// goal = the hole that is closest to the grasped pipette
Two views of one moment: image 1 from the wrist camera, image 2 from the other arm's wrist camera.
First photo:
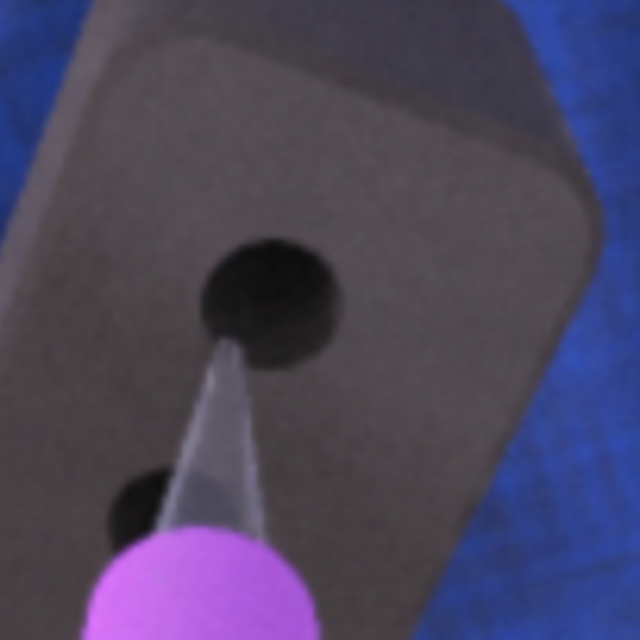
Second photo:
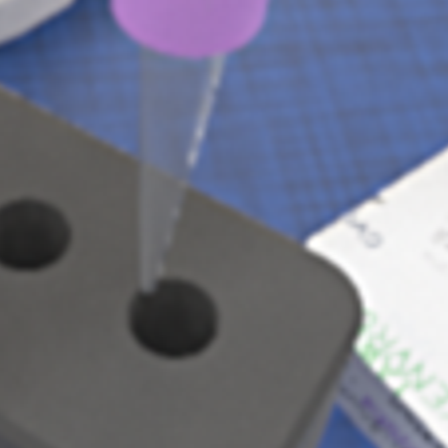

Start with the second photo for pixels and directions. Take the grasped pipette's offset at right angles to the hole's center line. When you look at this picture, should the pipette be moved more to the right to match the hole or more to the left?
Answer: right

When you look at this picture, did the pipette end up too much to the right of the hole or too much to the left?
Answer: left

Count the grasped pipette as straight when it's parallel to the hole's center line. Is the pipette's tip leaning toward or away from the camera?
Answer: It's leaning toward the camera.

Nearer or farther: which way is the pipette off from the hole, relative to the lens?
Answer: Farther

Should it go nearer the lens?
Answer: Yes

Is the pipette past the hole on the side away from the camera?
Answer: Yes
